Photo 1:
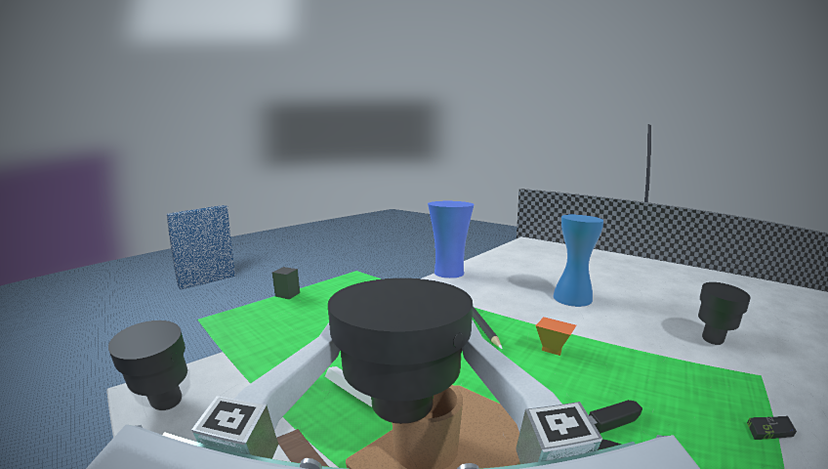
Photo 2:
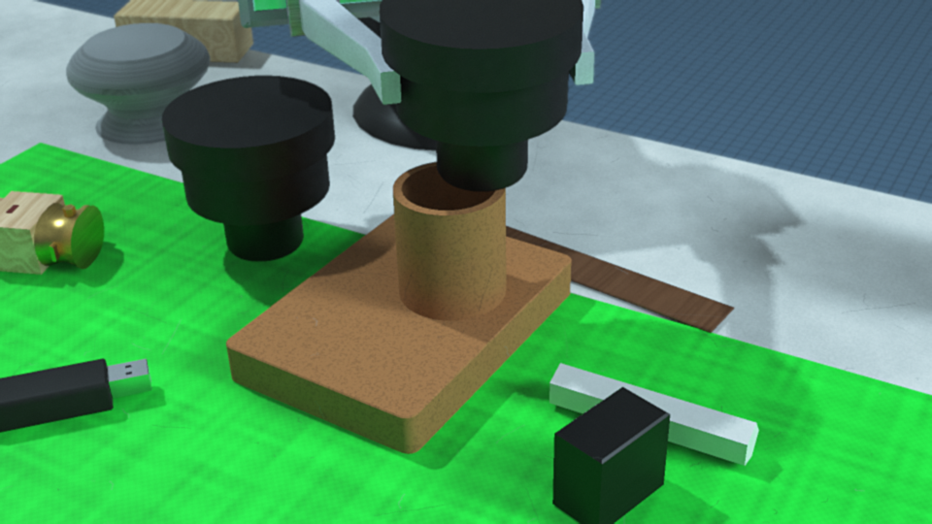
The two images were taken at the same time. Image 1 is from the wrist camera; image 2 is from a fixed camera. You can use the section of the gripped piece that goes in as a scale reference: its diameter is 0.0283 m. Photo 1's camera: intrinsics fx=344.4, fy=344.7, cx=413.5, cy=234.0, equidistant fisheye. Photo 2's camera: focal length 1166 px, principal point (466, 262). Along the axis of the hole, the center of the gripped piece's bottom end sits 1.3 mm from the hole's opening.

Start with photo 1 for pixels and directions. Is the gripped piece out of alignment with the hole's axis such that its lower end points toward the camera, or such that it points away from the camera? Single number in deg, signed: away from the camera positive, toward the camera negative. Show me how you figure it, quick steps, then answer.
If it were straight, the gripped piece would be seen about 49° from end-on
It's seen about 51° from end-on
Its back end leans 51 - 49 = 2° away from the camera, so its lower end points toward the camera
Answer: -2

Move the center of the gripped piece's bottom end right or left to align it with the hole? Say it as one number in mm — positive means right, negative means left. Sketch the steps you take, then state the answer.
Lower end at (402, 405), hole at (427, 398)
Gap along the axis ≈ 1.3 mm
Pushed straight in, it lands at (402, 407)
Its miss has a component of 24.6 px left
Scale that way ≈ 2.12 px/mm
Offset = 24.6 / 2.12 = 11.6 mm
Answer: 11.6

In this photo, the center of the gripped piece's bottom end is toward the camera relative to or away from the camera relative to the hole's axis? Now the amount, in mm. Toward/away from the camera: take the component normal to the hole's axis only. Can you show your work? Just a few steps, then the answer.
Photo 1: lower end at (402, 405), hole at (427, 398)
Photo 2: lower end at (482, 169), hole at (448, 186)
Let g be the gap along the axis, d the offset away from photo 1's camera, and s the offset to the right in photo 1
s ≈ -11.6 mm
In photo 1 it looks -3.5 mm out along the axis: 0.77 g + 0.64 d + 0.03 s = -3.5
In photo 2 it looks 5.1 mm out along the axis: 0.88 g - 0.48 d - 0.07 s = 5.1
Solving: g = 1.3 mm, d = -6.5 mm
Answer: Toward, 6.5 mm
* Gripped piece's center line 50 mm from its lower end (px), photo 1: (400, 307)
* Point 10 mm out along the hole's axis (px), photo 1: (427, 382)
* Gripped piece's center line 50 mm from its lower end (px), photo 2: (481, 17)
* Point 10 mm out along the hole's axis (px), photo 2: (447, 157)
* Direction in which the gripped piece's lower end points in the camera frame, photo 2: [0.01, 0.82, 0.57]
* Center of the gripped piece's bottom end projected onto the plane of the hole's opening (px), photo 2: (482, 172)
